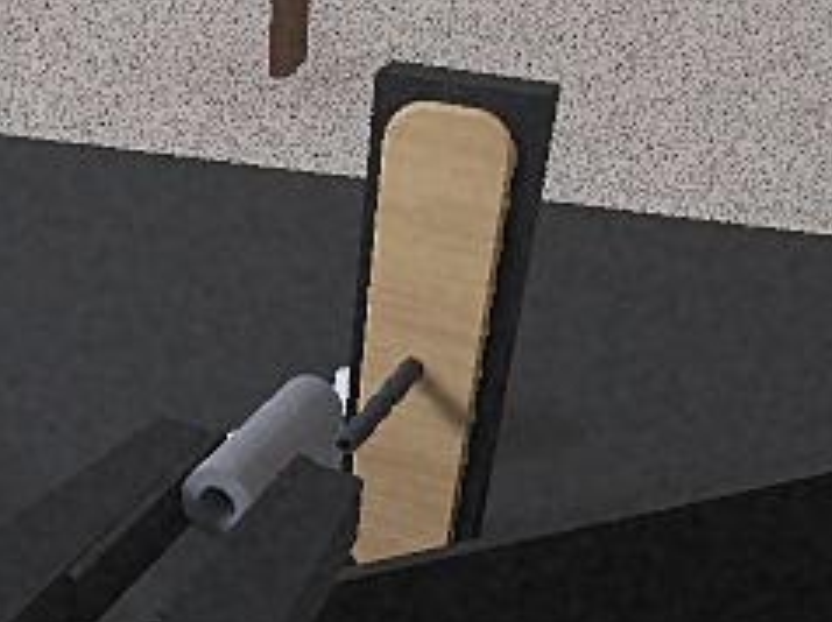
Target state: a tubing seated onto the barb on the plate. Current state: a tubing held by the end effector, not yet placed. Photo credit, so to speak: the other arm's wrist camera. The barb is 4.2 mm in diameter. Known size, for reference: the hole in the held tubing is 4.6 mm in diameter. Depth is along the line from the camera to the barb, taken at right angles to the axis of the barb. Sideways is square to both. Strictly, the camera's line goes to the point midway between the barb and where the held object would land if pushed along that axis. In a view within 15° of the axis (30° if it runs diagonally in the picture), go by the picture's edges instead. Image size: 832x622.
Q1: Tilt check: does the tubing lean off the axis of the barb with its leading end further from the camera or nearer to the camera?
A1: further

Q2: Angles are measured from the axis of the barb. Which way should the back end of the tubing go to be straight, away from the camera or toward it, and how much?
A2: Away from the camera, 5 degrees.

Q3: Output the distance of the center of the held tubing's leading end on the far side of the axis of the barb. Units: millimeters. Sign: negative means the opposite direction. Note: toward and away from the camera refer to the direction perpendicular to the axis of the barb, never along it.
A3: -22.2
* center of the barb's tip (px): [345, 445]
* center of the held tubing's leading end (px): [312, 407]
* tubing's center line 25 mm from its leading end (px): [223, 497]
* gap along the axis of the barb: 26.0 mm
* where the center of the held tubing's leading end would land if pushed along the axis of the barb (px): [392, 323]
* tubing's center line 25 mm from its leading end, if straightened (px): [215, 509]
